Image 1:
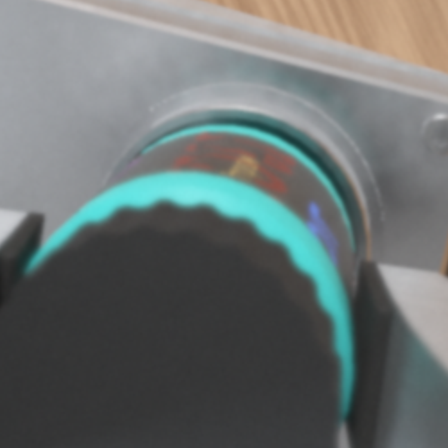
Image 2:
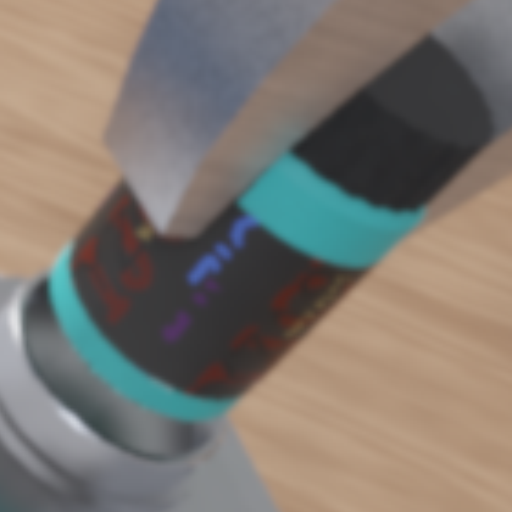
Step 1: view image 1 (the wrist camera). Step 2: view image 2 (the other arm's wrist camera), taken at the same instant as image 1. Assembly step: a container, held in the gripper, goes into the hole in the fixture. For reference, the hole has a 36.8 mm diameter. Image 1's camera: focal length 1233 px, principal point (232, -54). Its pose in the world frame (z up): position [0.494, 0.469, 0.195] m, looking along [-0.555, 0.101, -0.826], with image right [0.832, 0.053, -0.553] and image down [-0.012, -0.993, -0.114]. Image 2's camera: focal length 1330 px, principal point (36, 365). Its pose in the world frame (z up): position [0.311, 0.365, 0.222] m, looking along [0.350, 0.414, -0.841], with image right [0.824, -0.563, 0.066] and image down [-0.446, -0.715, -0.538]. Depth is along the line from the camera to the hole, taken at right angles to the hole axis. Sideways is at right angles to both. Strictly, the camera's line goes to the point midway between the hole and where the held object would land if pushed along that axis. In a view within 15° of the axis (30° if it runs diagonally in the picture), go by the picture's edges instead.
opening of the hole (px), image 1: (227, 247)
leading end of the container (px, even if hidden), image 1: (224, 253)
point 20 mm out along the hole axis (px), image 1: (210, 286)
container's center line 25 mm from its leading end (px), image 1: (200, 306)
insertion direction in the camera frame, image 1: [0.10, 0.00, 0.99]
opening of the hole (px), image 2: (124, 359)
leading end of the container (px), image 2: (142, 335)
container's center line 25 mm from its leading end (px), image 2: (238, 227)
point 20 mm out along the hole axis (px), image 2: (198, 277)
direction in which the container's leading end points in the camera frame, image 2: [-0.50, 0.61, 0.62]
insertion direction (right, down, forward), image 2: [-0.50, 0.60, 0.62]
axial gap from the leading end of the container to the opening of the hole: 6 mm
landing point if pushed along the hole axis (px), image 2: (123, 357)
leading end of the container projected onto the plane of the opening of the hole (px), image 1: (228, 243)
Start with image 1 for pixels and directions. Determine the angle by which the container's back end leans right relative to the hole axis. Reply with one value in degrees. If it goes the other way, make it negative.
0
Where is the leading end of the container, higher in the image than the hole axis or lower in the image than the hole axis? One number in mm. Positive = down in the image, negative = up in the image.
-1
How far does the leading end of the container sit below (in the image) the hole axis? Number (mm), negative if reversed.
-1
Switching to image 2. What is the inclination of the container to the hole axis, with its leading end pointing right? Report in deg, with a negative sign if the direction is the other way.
0
